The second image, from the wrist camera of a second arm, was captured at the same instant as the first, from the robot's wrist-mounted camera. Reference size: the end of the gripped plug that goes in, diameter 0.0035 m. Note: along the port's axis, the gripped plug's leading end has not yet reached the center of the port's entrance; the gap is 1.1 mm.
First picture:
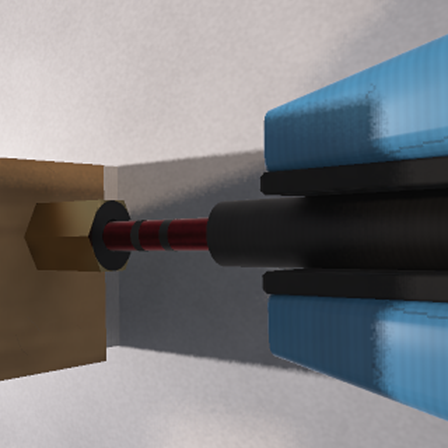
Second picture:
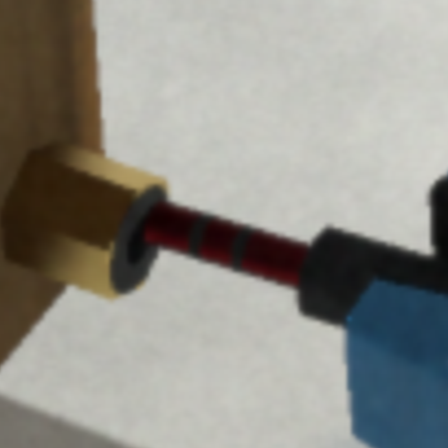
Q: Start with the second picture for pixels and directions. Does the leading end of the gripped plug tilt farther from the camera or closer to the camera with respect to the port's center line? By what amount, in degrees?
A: 3° farther
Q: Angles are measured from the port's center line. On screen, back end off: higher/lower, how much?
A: Higher, 3°
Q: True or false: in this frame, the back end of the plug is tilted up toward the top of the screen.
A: True
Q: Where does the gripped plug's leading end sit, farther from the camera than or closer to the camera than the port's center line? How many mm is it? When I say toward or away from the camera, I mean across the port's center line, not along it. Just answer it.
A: 1.9 mm closer
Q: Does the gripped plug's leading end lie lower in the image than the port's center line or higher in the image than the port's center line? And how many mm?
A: 1.6 mm higher
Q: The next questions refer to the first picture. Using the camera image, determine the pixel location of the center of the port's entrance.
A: [112, 235]
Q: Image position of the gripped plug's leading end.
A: [108, 236]
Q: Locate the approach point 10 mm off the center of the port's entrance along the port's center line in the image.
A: [194, 234]
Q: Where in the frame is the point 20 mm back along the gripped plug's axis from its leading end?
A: [287, 232]
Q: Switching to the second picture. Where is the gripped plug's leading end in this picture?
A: [150, 220]
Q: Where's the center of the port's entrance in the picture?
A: [139, 239]
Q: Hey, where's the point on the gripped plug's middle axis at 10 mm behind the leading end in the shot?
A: [269, 256]
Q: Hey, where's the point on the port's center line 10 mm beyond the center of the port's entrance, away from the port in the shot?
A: [257, 283]
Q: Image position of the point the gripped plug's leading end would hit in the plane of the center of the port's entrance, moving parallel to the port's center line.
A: [137, 215]
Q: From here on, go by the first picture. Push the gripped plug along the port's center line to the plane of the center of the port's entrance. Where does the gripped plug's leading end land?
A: [100, 236]
